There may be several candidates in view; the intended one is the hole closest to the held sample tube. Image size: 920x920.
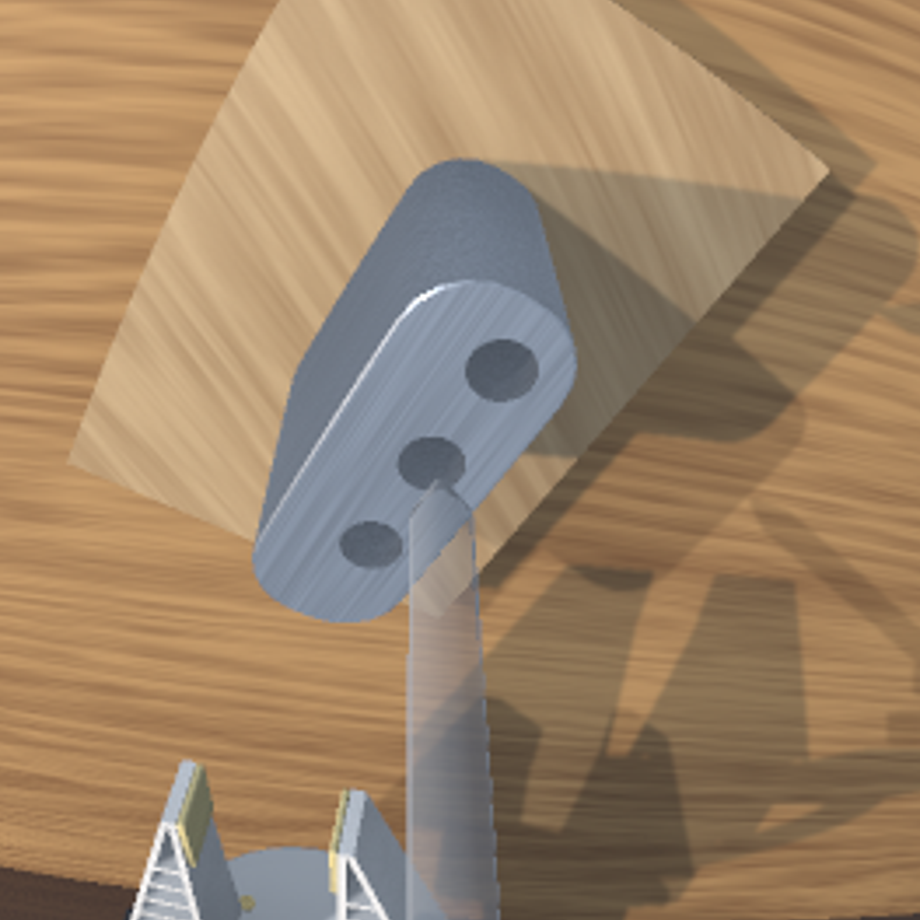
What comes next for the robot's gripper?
Shift the held sample tube 1.3 mm left and 4.0 mm away from the camera. Then guide it straight in.
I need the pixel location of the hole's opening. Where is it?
(431, 464)
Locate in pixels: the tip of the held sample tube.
(440, 484)
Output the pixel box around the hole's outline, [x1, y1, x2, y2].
[397, 436, 465, 491]
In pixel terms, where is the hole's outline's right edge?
(465, 464)
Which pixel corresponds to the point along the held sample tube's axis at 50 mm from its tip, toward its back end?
(449, 794)
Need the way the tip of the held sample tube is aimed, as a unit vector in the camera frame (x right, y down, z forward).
[-0.04, -0.70, 0.71]
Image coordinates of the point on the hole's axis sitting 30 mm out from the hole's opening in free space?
(431, 607)
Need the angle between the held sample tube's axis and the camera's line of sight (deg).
38°
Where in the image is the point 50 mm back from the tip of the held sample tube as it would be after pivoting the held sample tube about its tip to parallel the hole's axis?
(445, 794)
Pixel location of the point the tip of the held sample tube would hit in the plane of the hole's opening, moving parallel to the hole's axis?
(440, 442)
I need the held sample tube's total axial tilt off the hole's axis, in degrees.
0°
